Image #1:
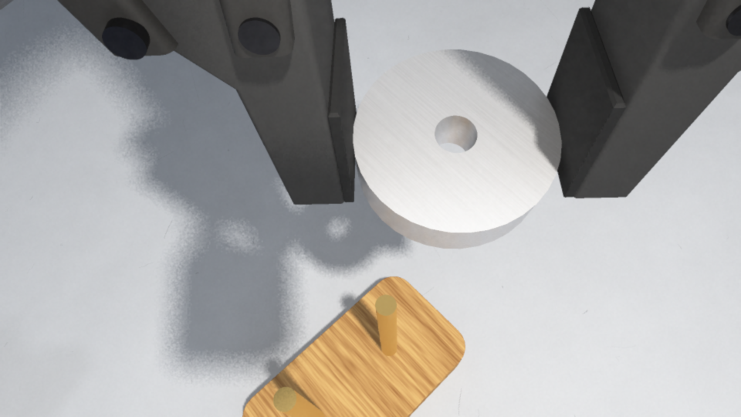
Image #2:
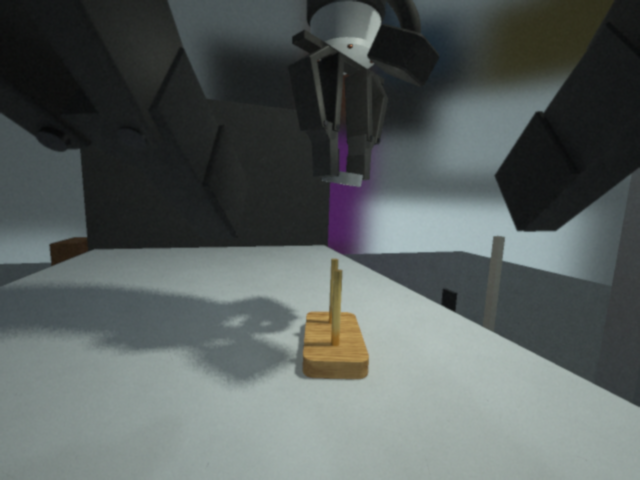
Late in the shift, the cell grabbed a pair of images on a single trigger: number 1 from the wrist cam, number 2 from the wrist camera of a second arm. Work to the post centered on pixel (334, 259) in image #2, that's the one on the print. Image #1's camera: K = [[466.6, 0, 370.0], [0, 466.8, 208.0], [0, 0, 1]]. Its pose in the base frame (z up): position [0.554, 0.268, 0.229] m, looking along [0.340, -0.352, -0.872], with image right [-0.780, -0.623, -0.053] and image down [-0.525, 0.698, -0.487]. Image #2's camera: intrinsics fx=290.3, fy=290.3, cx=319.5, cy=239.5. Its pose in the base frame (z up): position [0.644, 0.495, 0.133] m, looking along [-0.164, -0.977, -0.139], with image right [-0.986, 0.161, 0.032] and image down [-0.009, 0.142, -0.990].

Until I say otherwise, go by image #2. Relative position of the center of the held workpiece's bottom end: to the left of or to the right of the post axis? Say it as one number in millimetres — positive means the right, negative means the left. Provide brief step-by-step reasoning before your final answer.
Leading end at (341, 183), post at (334, 259)
Gap along the axis ≈ 71.5 mm
Pushed straight on, it lands at (338, 256)
Its miss has a component of 3.1 px to the right
Scale that way ≈ 1.03 px/mm
Offset = 3.1 / 1.03 = 3.0 mm
Answer: 3.0
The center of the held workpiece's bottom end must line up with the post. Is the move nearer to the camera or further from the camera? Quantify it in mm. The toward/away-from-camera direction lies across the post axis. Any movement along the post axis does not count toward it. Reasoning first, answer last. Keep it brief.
Image #2: leading end at (341, 183), post at (334, 259)
Image #1: leading end at (449, 159), post at (385, 305)
Let g be the gap along the axis, d the offset away from image #2's camera, and s the offset to the right in image #2
s ≈ 3.0 mm
In image #2 it looks 73.3 mm out along the axis: 0.98 g + 0.2 d = 73.3
In image #1 it looks 15.2 mm across the axis (right is positive): 0.82 d + 0.57 s = 15.2
Solving: g = 71.4 mm, d = 16.5 mm
Answer: 16.5 mm nearer
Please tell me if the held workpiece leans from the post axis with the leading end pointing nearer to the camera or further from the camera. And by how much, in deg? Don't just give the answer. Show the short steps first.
If it were straight, the held workpiece would be seen about 93° from end-on
It's seen about 88° from end-on
Its rear end leans 93 - 88 = 5° nearer to the camera, so its leading end points further from the camera
Answer: 5° further
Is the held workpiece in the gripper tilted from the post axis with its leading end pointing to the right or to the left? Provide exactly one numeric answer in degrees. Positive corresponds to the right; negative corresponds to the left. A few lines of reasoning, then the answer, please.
Leading end at (341, 183)
10 mm back along its center line: (342, 172)
If it were straight, that would be at (341, 172)
The difference has a component of 1.4 px to the right
At about 1.05 px/mm, that's 1.4 / 1.05 = 1.3 mm
Its rear end leans asin(1.3 / 10) = 7° that way, so its leading end points to the left
Answer: -7
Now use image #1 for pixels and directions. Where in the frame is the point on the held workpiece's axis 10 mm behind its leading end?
(455, 135)
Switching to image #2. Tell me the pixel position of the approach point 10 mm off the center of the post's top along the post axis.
(335, 248)
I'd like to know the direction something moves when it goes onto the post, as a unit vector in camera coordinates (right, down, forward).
[-0.03, 0.99, 0.14]
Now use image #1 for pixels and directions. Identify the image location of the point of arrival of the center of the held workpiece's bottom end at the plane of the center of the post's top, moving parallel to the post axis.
(429, 281)
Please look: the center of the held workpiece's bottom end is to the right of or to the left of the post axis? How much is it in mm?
14.0 mm right
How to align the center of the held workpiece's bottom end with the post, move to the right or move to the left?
left
